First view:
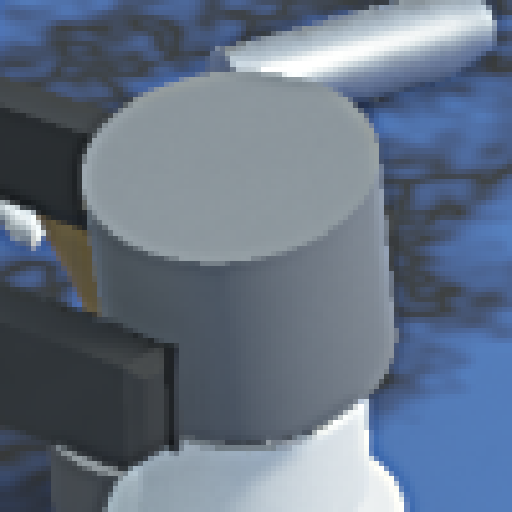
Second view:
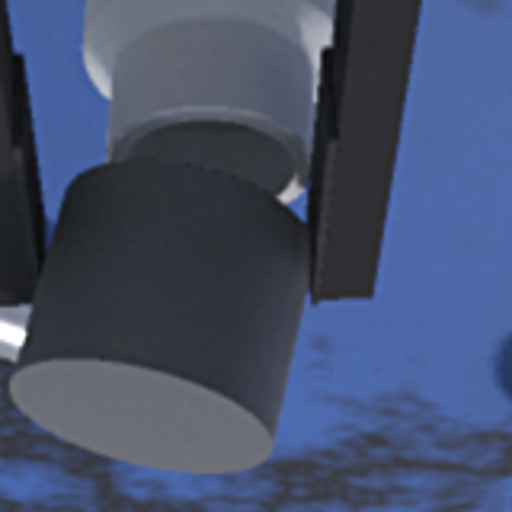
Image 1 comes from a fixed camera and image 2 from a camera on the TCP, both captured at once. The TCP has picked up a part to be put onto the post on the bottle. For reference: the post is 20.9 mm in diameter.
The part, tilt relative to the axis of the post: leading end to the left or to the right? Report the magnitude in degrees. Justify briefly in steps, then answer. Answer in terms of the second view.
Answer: Leading end at (189, 225)
20 mm back along its center line: (143, 407)
If it were straight, that would be at (180, 406)
The difference has a component of 37.8 px to the left
At about 10.57 px/mm, that's 37.8 / 10.57 = 3.6 mm
Its tail end leans asin(3.6 / 20) = 10° that way, so its leading end points to the right
Answer: 10° right
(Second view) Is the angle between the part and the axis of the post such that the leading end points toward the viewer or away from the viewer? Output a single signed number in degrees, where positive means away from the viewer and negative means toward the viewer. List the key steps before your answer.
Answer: If it were straight, the part would be seen about 59° from end-on
It's seen about 63° from end-on
Its tail end leans 63 - 59 = 4° away from the viewer, so its leading end points toward the viewer
Answer: -4
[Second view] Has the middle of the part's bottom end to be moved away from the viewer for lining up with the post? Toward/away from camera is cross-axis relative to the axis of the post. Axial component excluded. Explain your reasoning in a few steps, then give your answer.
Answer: The second view: leading end at (189, 225), post at (209, 168)
The first view: leading end at (252, 347), post at (250, 384)
Let g be the gap along the axis, d the offset away from the second view's camera, and s the offset to the right in the second view
s ≈ -1.8 mm
In the second view it looks 5.7 mm out along the axis: 0.84 g + 0.54 d = 5.7
In the first view it looks 3.3 mm out along the axis: 0.85 g - 0.35 d + 0.4 s = 3.3
Solving: g = 5.5 mm, d = 1.9 mm
Answer: No
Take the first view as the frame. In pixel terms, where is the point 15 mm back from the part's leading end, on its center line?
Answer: (236, 219)
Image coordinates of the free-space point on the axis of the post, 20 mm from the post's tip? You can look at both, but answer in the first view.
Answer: (243, 191)
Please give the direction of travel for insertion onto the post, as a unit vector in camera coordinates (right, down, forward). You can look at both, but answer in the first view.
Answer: [0.04, 0.86, 0.51]
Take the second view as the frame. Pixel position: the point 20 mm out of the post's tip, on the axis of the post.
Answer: (202, 346)
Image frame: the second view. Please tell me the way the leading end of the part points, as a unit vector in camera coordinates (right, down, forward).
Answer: [0.23, -0.89, 0.40]
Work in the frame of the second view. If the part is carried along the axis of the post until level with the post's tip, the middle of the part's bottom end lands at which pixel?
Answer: (191, 178)
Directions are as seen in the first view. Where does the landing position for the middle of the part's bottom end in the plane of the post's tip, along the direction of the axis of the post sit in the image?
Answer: (253, 399)
